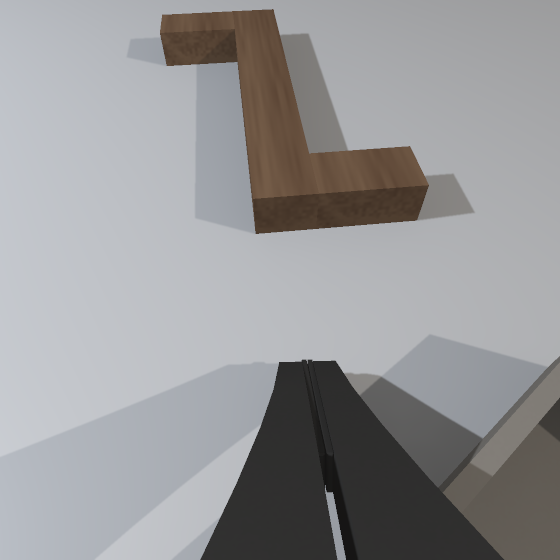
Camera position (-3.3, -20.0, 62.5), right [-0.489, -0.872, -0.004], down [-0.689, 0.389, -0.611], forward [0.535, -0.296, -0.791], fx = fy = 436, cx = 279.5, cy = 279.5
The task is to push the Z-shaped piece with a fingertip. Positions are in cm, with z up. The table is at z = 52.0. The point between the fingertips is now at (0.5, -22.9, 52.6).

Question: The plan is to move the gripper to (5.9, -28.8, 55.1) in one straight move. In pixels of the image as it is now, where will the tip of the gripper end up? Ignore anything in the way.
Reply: (384, 107)

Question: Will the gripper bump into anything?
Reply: No.

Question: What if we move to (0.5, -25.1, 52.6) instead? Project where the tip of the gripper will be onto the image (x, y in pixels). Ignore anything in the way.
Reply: (379, 334)

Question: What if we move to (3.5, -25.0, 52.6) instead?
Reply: (313, 259)
